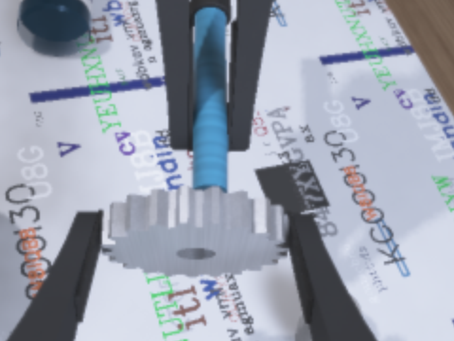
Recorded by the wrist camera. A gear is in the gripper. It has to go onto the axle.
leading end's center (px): [195, 221]
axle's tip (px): [210, 192]
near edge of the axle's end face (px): [210, 184]
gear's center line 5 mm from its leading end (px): [195, 238]
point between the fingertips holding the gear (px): [195, 221]
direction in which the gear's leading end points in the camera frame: [0.00, -0.93, 0.37]
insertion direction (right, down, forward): [0.00, -0.90, 0.44]
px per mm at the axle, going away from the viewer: 1.6
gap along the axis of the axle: 8.8 mm
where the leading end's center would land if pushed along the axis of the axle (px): [196, 193]
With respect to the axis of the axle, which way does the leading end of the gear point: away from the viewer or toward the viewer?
toward
